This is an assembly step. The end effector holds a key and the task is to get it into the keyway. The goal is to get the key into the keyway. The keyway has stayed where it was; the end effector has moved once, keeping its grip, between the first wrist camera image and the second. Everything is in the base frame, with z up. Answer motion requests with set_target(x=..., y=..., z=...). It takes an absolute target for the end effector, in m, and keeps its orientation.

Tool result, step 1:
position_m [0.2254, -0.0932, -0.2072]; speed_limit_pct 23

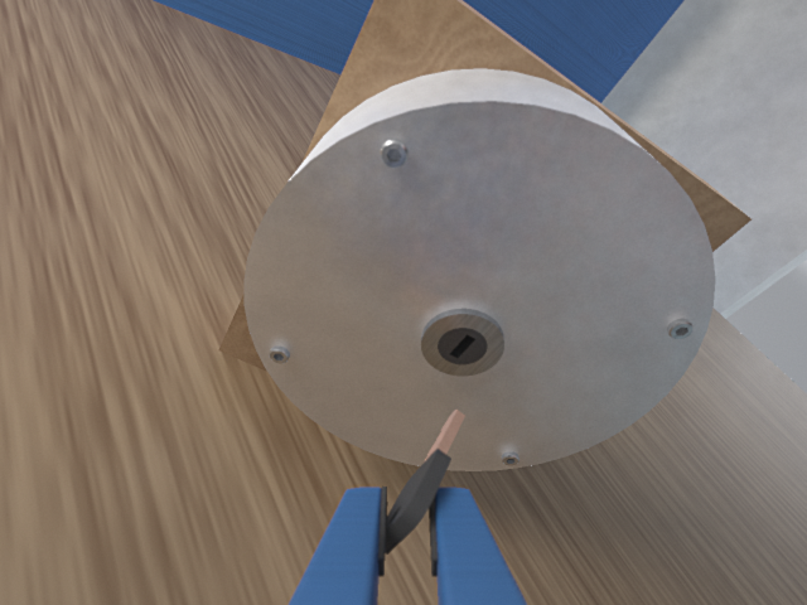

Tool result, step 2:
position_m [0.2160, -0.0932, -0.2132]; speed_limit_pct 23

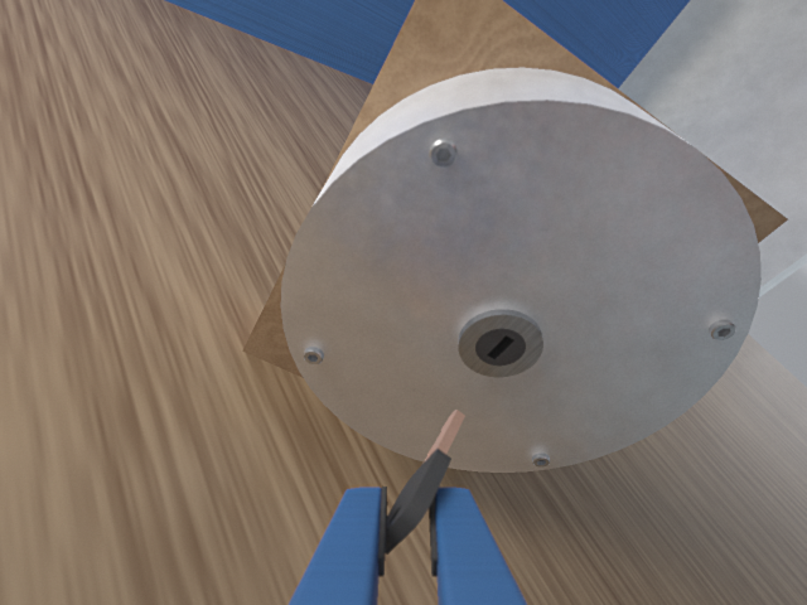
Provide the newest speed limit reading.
23%
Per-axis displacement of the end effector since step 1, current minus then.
[-0.0094, 0.0000, -0.0060]
